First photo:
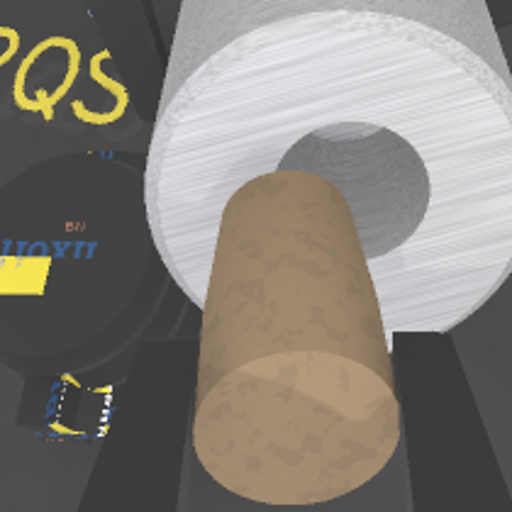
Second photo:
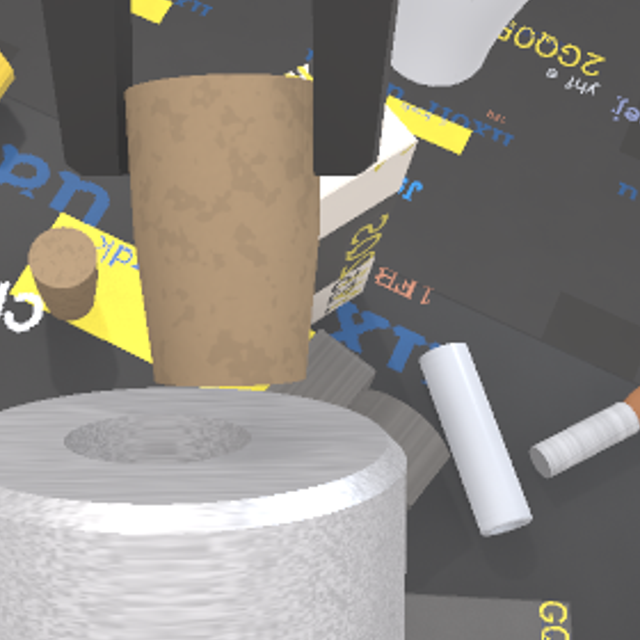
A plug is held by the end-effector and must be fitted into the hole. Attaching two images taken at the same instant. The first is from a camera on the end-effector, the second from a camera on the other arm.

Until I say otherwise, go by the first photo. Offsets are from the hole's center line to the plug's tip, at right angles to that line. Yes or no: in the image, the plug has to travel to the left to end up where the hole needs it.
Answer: No
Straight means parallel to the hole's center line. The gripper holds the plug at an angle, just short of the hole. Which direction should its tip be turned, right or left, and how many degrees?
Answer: Right, 3 degrees
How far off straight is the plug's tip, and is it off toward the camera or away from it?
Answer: 7°, toward the camera
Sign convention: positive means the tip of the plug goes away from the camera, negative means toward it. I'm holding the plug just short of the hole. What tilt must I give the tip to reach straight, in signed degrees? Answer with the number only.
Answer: 7
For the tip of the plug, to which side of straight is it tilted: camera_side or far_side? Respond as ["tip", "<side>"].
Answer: ["tip", "camera_side"]
